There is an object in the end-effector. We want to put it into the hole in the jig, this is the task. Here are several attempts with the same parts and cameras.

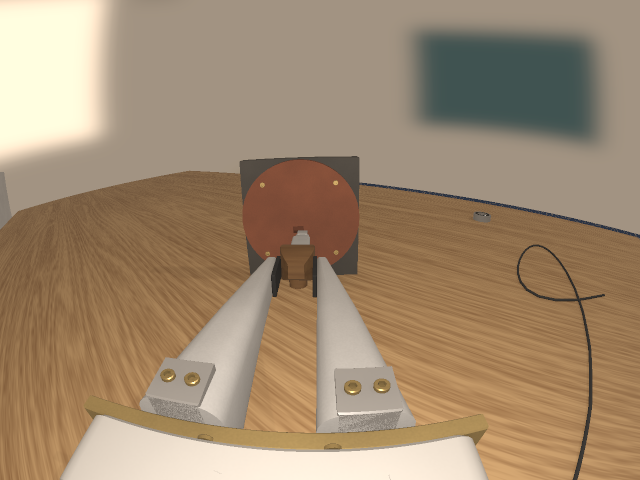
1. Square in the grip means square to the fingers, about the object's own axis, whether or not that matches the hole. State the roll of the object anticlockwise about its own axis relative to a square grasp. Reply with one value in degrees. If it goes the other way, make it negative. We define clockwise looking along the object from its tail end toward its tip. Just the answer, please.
0
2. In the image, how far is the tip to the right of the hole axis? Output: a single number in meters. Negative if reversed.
0.0042

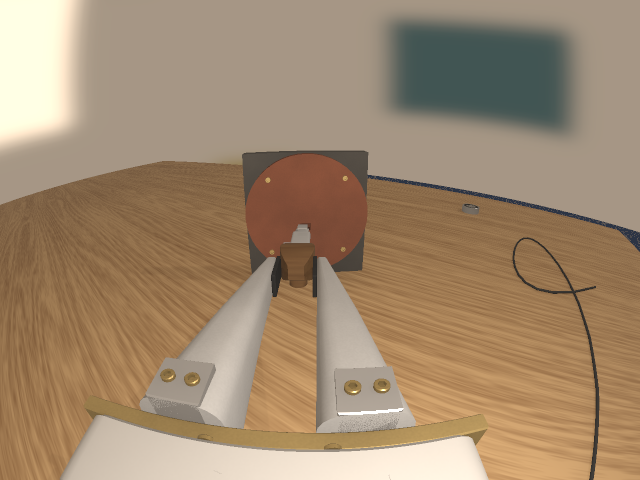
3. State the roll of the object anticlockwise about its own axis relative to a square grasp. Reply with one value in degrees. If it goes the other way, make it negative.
0
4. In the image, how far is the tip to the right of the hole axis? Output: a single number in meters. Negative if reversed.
-0.0022

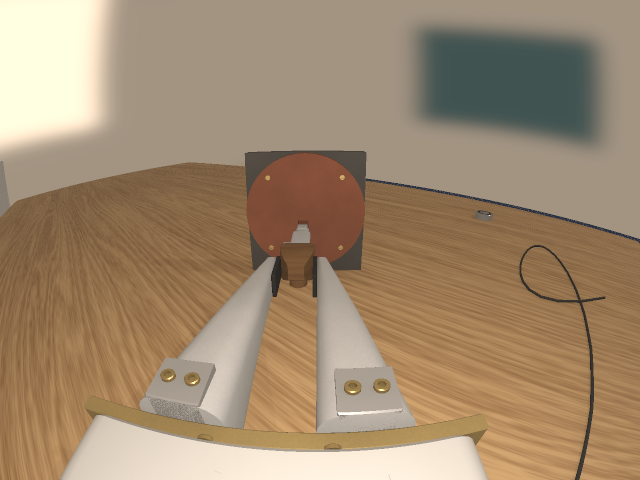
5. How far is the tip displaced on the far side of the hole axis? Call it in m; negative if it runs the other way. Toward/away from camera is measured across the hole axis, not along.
0.0000
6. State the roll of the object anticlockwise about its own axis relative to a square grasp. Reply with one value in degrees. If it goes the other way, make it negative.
0
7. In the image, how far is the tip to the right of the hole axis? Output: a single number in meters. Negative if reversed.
0.0000

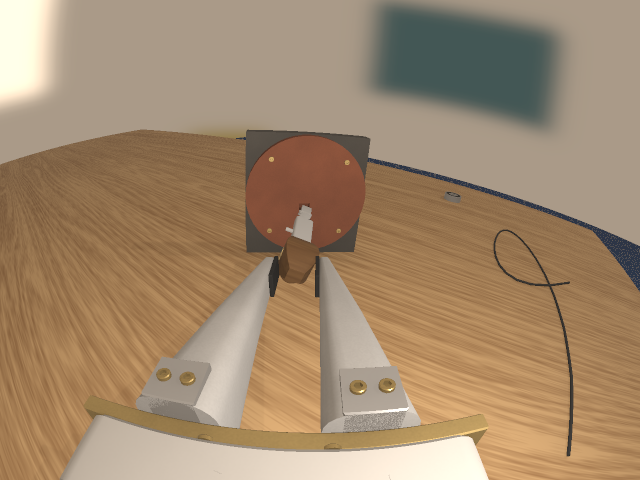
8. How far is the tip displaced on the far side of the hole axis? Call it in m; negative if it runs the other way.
-0.0024
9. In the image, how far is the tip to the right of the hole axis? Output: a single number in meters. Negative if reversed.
0.0009

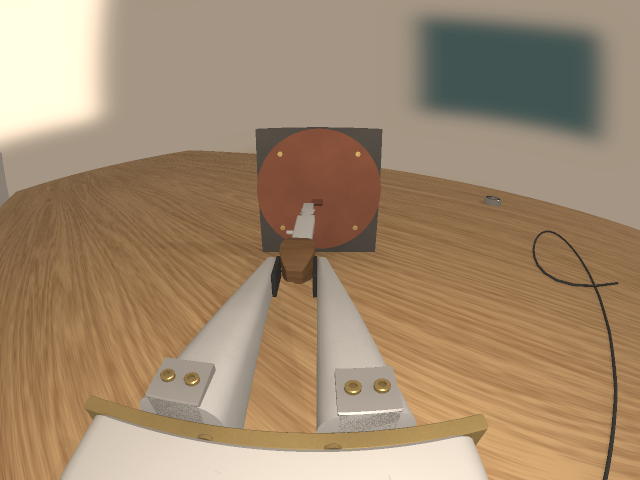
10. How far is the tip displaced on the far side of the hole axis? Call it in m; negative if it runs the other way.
0.0011
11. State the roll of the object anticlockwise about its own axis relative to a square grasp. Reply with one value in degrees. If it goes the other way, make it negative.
1
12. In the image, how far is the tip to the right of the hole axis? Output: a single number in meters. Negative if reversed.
-0.0067

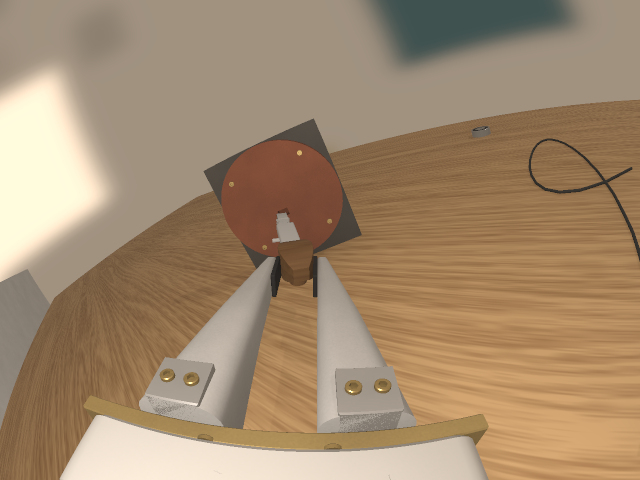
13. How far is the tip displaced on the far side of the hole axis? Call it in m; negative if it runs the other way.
0.0009
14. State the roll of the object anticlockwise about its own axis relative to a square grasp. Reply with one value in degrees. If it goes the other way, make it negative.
2
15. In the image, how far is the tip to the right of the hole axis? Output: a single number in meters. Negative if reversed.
-0.0010

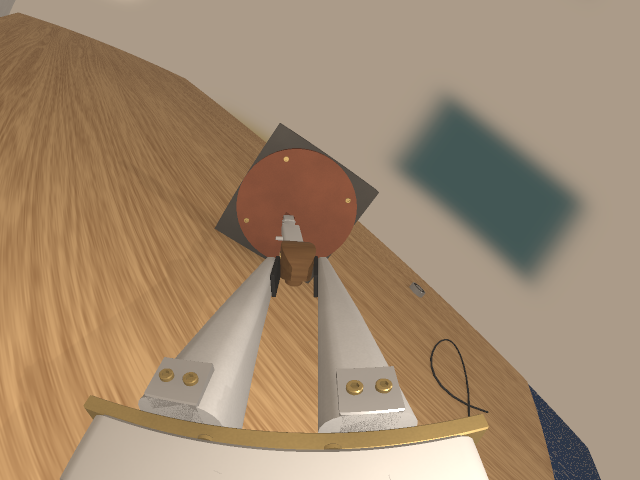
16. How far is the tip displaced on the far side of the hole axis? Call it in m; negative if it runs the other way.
-0.0023
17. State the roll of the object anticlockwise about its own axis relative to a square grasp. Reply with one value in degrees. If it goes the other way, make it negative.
-9
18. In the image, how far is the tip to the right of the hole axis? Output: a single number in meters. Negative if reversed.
-0.0005

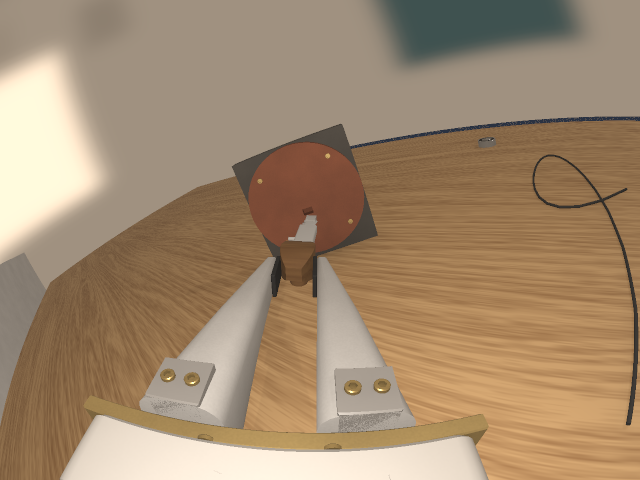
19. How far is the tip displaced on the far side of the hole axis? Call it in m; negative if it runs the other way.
-0.0008
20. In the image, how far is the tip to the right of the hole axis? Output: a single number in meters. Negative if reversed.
0.0034
